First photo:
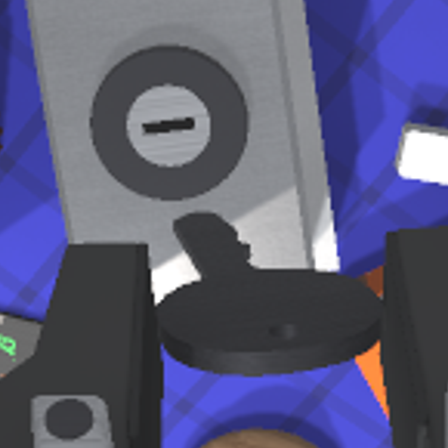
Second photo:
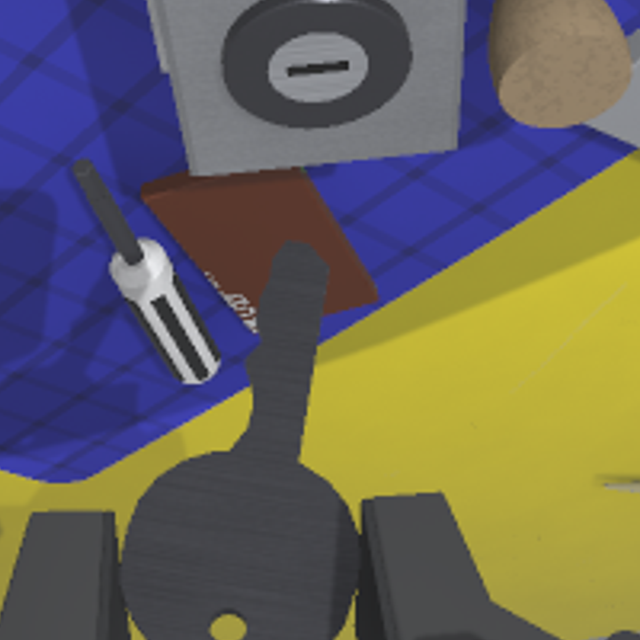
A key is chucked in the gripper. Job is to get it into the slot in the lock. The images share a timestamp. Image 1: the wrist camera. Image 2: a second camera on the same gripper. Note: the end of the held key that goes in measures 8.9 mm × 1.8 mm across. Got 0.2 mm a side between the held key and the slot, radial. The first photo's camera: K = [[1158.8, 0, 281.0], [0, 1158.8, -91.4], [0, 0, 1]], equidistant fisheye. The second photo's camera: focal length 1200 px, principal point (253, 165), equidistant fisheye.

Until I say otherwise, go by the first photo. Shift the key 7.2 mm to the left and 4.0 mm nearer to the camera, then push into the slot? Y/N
No. Tilt the key's back end 12.2° to the left and 4.4° further from the camera, pivoting on its leading end. Turn it 5.4° anticlockwise, as seen from its back end. Then make that move, and slide it straight in.
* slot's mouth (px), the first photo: (168, 126)
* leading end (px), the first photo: (199, 217)
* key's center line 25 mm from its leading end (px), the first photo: (236, 271)
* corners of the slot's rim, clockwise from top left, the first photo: (142, 123), (193, 117), (195, 128), (144, 135)
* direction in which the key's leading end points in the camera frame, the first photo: [-0.26, -0.02, 0.97]
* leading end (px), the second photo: (297, 245)
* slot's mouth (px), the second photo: (318, 68)
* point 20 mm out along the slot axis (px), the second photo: (331, 174)
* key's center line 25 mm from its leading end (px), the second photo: (265, 424)
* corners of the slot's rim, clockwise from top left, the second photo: (286, 66), (349, 60), (349, 70), (287, 76)
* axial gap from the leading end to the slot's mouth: 35.3 mm
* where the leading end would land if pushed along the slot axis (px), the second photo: (276, 44)
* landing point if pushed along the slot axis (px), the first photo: (205, 153)
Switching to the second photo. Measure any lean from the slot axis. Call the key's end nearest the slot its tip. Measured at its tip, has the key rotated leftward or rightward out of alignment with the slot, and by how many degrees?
Rightward, 13.0°
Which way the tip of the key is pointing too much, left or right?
It points too much to the right.
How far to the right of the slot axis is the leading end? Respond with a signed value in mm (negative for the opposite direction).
-5.6
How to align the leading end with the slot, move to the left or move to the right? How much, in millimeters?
right, 5.6 mm
